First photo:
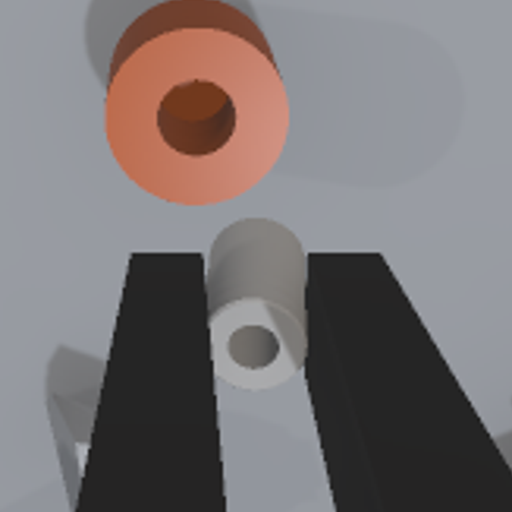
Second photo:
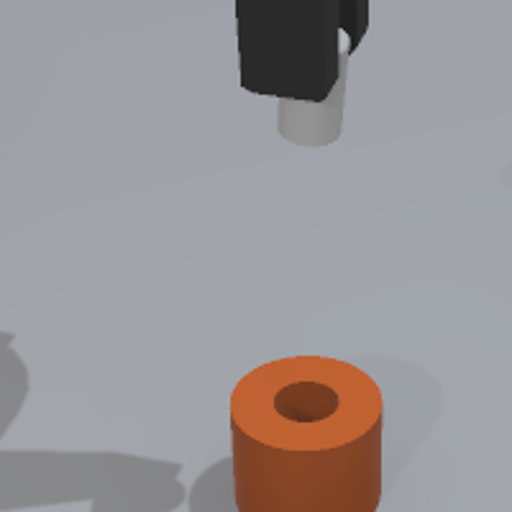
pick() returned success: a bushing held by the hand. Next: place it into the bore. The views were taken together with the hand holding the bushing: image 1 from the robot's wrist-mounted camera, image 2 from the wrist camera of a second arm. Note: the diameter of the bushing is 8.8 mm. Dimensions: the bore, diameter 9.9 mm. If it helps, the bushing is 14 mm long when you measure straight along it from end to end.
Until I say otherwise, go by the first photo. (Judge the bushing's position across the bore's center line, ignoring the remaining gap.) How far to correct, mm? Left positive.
4 mm
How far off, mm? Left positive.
-4 mm
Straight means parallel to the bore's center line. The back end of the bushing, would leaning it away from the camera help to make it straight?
No
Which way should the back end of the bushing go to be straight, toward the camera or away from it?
Toward the camera, by 5°.
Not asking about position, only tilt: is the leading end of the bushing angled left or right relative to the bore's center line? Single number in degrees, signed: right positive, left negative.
6
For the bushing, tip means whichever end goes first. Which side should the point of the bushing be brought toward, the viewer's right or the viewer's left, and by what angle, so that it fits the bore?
The viewer's left, 6°
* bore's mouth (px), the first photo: (196, 118)
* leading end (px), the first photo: (257, 260)
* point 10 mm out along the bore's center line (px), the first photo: (199, 143)
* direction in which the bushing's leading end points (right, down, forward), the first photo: [0.09, -0.37, 0.92]
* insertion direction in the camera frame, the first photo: [0.00, -0.27, 0.96]
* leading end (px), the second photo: (309, 127)
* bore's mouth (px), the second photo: (306, 401)
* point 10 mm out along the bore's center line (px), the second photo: (305, 348)
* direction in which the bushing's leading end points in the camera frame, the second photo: [-0.11, 0.71, 0.70]
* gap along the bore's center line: 45 mm
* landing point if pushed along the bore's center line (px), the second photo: (313, 385)
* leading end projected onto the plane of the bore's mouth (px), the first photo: (229, 117)
